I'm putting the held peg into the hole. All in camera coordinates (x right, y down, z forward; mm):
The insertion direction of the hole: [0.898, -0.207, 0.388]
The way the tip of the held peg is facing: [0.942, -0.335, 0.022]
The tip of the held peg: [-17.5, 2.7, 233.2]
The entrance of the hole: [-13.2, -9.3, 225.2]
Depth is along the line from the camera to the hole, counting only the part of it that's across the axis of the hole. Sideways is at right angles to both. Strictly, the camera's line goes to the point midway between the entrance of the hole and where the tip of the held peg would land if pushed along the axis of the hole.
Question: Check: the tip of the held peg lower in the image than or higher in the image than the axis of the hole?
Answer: lower
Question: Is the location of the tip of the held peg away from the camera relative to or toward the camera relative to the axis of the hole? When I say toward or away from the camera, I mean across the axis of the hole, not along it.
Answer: away
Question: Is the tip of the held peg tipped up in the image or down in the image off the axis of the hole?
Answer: up
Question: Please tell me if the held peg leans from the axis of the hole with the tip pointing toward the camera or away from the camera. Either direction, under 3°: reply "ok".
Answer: toward
